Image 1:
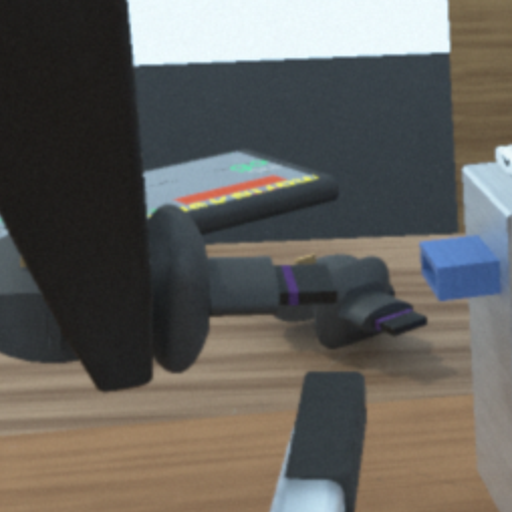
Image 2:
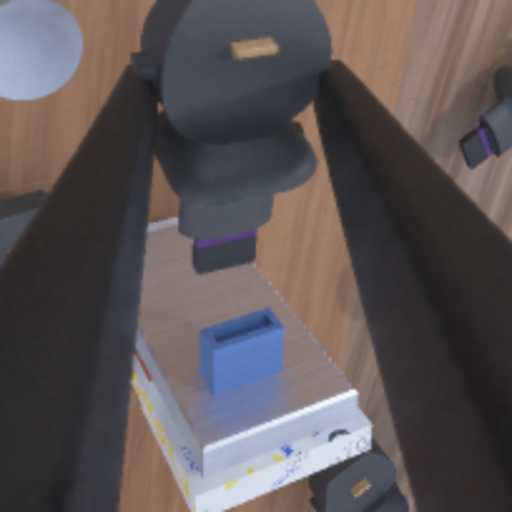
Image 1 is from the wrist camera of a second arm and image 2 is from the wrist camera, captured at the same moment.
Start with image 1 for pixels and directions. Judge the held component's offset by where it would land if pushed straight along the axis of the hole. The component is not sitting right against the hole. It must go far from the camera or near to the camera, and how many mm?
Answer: Far from the camera, by 5.3 mm.
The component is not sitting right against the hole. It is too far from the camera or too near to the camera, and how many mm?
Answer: Too near to the camera, by 5.3 mm.
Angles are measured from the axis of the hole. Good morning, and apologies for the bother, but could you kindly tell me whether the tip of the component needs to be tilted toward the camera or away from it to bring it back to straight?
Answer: Toward
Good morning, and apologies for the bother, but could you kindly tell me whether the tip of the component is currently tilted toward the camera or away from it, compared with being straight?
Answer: Away
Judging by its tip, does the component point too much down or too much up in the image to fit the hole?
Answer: down
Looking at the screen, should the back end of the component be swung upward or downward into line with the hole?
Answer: downward
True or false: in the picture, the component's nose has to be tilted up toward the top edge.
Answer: True
